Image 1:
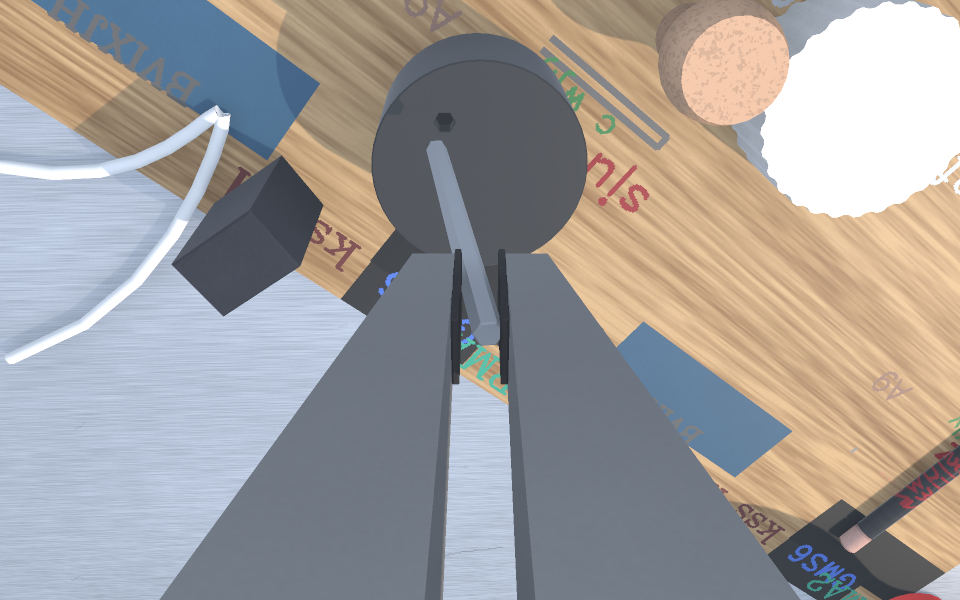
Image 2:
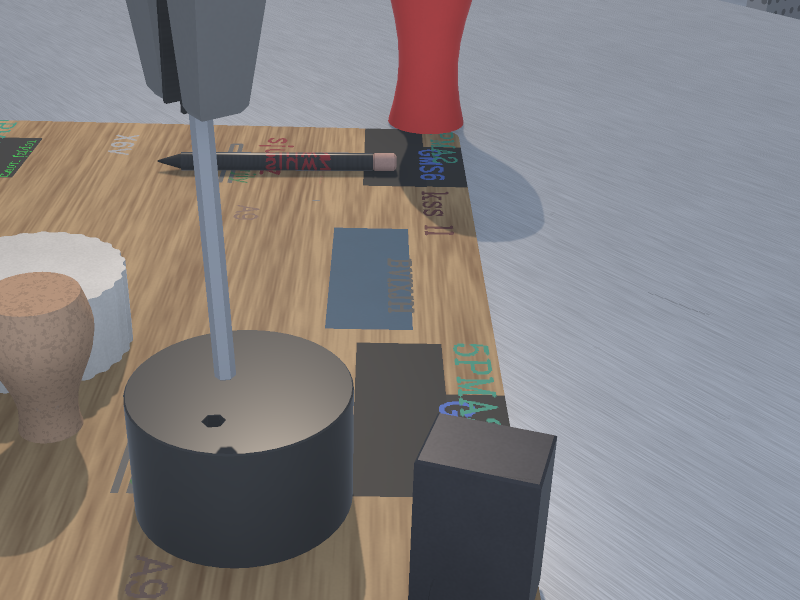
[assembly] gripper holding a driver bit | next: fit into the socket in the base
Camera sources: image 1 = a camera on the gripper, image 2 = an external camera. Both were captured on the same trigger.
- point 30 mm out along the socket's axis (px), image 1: (443, 163)
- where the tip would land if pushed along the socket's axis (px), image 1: (437, 133)
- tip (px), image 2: (225, 376)
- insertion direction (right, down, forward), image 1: [-0.03, -0.50, 0.87]
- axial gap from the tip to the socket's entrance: 12.1 mm
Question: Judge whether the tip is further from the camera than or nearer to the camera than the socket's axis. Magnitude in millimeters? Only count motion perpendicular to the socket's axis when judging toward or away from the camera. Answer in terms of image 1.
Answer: 2.8 mm further
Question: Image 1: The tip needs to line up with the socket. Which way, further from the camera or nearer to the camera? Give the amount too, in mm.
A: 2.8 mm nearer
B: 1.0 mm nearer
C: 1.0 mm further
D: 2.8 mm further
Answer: A
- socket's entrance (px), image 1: (444, 122)
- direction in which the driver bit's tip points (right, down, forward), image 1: [-0.15, -0.52, 0.84]
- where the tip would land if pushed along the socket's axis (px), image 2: (227, 420)
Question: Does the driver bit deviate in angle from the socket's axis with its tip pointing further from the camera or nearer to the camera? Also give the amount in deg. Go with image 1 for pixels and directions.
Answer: 1.1° nearer
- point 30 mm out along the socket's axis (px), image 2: (206, 308)
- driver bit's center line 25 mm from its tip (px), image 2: (215, 274)
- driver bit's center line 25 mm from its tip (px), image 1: (448, 190)
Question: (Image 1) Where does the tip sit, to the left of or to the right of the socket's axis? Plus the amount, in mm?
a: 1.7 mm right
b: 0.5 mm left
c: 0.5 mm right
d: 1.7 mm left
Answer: d
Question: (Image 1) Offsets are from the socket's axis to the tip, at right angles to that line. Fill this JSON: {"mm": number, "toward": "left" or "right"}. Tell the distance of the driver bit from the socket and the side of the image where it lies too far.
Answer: {"mm": 1.7, "toward": "left"}
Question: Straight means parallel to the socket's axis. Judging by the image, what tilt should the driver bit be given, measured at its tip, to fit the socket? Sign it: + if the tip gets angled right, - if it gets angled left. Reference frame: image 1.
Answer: 6.8°
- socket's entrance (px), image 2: (213, 420)
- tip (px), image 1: (436, 148)
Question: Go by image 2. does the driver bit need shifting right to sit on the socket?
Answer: no
